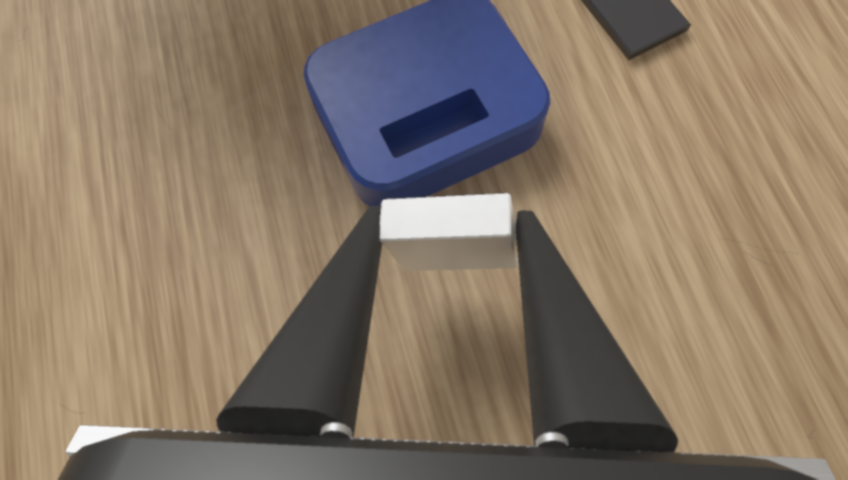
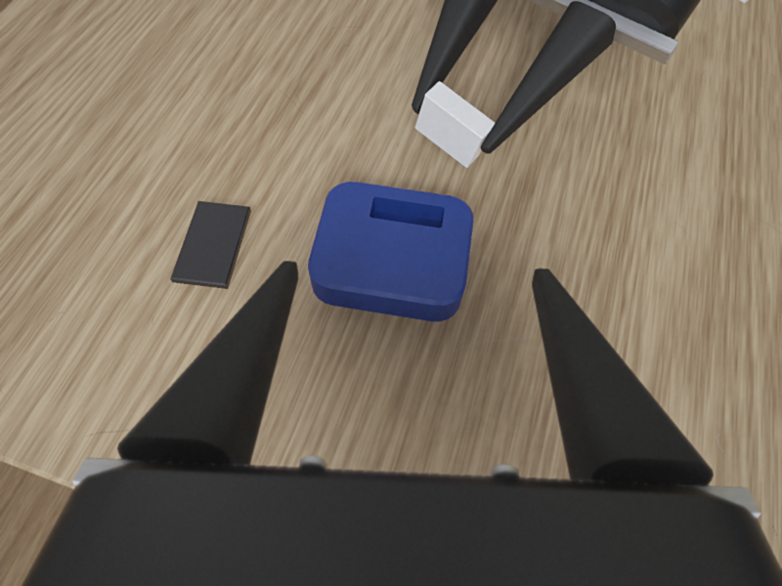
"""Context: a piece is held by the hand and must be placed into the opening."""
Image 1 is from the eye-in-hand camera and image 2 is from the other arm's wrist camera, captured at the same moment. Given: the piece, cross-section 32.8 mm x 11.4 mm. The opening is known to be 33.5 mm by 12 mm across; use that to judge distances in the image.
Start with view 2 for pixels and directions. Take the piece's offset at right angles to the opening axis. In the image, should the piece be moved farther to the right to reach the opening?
No
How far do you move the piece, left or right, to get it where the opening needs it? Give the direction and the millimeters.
14 mm left
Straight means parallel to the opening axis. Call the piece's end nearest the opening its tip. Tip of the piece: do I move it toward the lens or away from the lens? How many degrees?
Toward the lens, 7°
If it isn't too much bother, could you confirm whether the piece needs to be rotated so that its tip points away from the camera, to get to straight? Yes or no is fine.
No
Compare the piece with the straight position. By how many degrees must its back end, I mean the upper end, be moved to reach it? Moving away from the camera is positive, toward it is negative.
+7°
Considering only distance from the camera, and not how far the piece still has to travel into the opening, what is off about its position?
It is too far from the camera
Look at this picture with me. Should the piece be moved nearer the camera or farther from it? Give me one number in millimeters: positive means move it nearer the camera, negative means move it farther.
+42 mm
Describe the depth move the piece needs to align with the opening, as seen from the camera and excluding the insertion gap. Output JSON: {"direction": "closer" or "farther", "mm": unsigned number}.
{"direction": "closer", "mm": 42}
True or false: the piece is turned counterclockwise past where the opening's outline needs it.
False
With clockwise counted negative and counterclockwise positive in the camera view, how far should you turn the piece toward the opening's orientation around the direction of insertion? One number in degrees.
+28°
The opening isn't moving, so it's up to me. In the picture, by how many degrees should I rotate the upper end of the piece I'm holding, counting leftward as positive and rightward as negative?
8°
